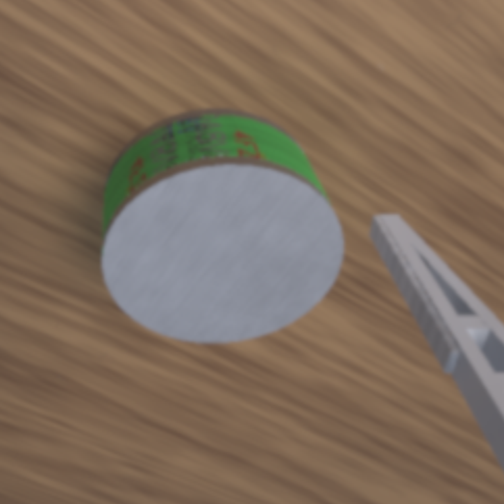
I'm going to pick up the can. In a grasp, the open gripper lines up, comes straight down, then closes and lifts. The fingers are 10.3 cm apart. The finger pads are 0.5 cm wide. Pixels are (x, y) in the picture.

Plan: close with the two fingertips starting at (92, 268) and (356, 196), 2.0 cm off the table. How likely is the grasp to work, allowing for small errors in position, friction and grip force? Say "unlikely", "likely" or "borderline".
likely
